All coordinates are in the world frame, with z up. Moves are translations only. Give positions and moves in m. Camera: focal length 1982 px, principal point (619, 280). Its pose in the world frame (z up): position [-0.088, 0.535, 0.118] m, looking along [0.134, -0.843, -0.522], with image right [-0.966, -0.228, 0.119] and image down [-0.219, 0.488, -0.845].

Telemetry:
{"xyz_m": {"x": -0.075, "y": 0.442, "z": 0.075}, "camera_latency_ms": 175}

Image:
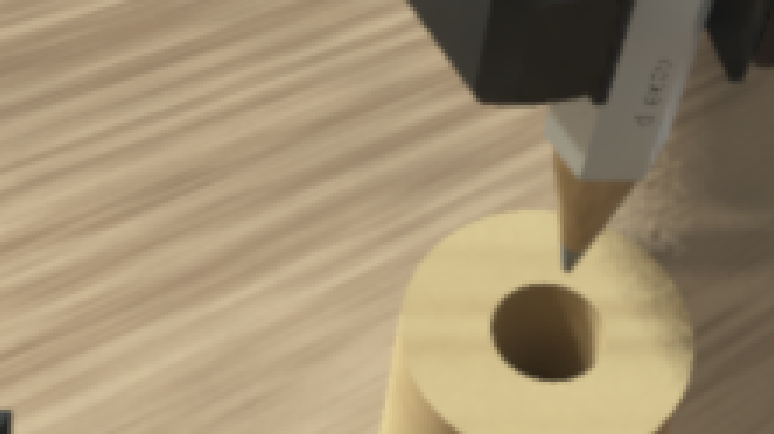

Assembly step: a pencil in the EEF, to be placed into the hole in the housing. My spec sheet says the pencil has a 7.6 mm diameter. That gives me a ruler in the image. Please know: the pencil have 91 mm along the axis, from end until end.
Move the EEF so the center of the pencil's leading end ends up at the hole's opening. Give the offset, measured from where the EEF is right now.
{"x": 0.001, "y": -0.003, "z": -0.007}

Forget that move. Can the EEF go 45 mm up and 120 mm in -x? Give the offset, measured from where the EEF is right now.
{"x": -0.120, "y": 0.000, "z": 0.045}
